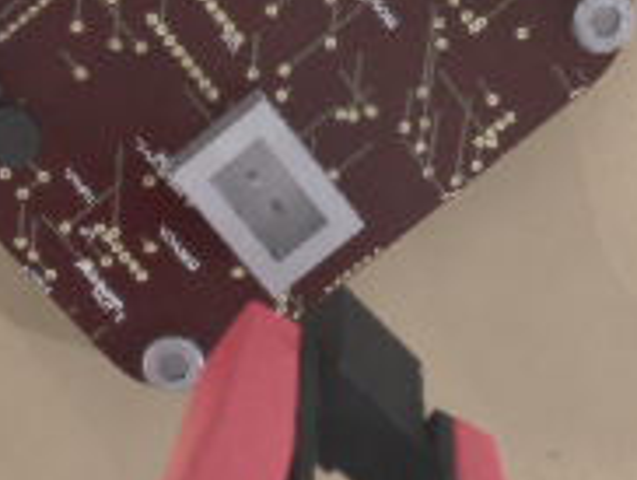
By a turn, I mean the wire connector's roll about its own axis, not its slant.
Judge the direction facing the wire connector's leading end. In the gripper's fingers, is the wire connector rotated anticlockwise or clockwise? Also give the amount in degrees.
Anticlockwise, 15 deg
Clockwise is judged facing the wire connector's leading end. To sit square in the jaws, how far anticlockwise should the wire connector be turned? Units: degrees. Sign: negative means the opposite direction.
-15
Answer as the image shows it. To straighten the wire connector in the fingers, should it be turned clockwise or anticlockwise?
Anticlockwise
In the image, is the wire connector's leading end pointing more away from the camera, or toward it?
Away
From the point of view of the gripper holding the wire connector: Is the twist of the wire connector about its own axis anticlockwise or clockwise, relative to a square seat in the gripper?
Clockwise
